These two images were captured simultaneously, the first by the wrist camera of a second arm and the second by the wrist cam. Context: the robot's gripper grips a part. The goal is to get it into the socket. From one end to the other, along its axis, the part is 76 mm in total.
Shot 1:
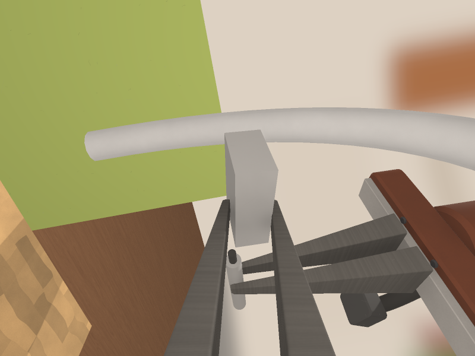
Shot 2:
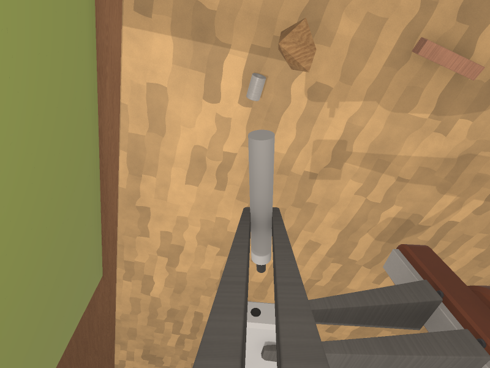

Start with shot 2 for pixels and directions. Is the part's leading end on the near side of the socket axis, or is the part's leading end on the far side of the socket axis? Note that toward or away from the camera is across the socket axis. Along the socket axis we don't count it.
Far side
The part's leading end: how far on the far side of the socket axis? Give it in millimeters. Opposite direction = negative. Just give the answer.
8.0
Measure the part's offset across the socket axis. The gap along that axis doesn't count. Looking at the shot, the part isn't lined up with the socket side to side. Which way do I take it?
Left
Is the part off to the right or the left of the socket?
It's off to the right.
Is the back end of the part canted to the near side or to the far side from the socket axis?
Near side
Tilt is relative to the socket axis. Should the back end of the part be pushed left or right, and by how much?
Right, 2°
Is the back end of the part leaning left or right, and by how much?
Left, 2°
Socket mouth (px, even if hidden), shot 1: (245, 222)
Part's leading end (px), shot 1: (231, 252)
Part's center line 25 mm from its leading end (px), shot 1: (234, 272)
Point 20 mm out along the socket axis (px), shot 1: (244, 243)
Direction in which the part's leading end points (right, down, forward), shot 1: [-0.07, -0.70, -0.71]
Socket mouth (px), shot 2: (255, 312)
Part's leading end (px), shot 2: (261, 269)
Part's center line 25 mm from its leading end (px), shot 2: (261, 234)
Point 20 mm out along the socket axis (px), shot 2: (256, 286)
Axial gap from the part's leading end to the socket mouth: 24.4 mm
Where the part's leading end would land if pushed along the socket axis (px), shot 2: (259, 300)
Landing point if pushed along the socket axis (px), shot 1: (231, 226)
